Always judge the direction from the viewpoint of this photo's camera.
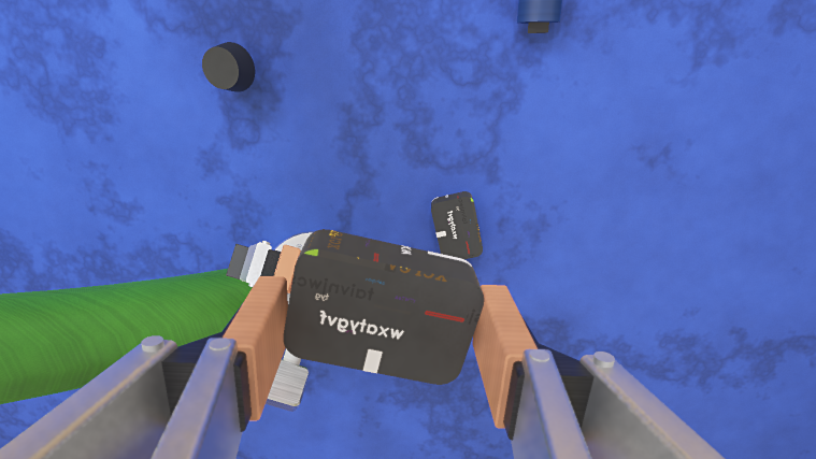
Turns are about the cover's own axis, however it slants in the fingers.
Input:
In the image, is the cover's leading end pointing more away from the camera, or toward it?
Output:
Away
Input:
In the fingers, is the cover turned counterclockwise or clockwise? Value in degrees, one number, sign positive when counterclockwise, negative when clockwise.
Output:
-11
